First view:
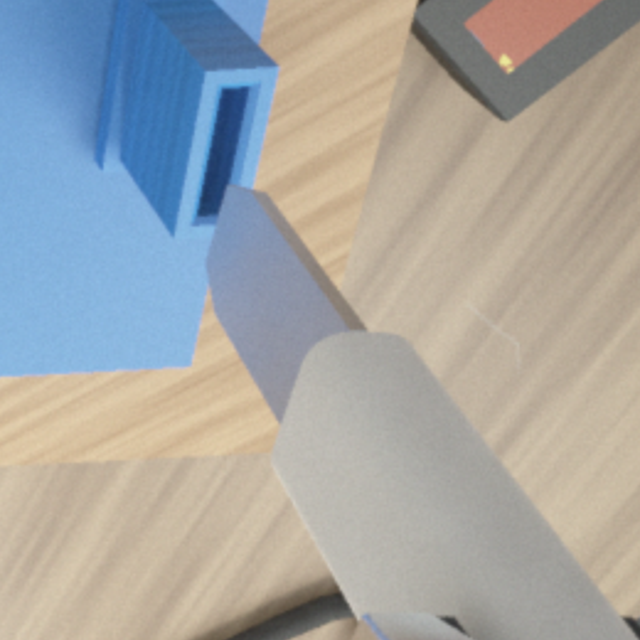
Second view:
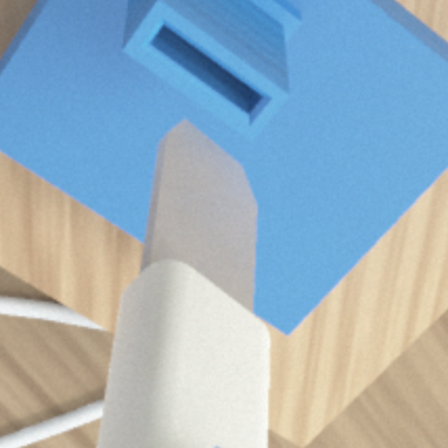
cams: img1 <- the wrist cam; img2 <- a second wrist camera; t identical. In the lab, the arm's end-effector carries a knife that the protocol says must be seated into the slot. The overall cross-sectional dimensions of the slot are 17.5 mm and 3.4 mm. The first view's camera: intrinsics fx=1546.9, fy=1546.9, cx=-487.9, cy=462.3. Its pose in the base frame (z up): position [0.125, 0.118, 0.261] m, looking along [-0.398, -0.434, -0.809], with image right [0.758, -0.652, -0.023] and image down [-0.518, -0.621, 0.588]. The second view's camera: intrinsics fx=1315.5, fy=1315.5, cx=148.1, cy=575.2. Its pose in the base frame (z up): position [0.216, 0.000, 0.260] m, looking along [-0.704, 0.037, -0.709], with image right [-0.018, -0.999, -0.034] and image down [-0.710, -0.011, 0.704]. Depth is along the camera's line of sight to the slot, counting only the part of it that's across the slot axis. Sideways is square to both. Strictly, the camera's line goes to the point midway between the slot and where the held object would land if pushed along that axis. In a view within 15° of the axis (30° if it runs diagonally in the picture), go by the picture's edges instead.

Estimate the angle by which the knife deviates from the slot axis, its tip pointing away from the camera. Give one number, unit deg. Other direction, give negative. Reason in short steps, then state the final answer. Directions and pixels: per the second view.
If it were straight, the knife would be seen about 27° from end-on
It's seen about 29° from end-on
Its tail end leans 29 - 27 = 2° farther from the camera, so its tip points closer to the camera
=> -2
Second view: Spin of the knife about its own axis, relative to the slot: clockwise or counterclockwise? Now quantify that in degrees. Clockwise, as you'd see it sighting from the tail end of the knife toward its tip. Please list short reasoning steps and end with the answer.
Across its tip, its midline runs from [182, 120] to [239, 167]
Matched to the slot, that would run from [181, 122] to [241, 165]
So it's rolled about 5° clockwise
=> Clockwise, 5°
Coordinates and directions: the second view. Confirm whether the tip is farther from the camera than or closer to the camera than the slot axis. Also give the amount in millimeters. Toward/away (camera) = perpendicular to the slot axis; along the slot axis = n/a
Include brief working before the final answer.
The second view: tip at [211, 144], slot at [207, 73]
The first view: tip at [219, 224], slot at [224, 156]
Let g be the gap along the axis, d the offset away from the second view's camera, and s the offset to the right in the second view
s ≈ 0.7 mm
In the second view it looks 9.1 mm out along the axis: 0.4 g + 0.91 d = 9.1
In the first view it looks 6.3 mm out along the axis: 0.55 g - 0.06 d + 0.83 s = 6.3
Solving: g = 11.0 mm, d = 5.2 mm
=> Farther, 5.2 mm
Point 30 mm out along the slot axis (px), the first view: [320, 273]
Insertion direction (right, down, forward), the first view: [0.02, -0.59, 0.81]
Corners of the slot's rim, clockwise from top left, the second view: [163, 26], [263, 99], [248, 117], [148, 46]
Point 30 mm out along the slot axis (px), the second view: [206, 178]
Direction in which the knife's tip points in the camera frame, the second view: [0.08, -0.73, 0.68]
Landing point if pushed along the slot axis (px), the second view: [211, 108]
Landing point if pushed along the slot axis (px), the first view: [189, 184]
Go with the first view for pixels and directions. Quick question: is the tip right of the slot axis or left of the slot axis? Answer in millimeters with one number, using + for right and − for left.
-5.1
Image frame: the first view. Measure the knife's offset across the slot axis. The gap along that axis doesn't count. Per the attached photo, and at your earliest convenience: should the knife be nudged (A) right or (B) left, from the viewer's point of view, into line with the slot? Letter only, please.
A
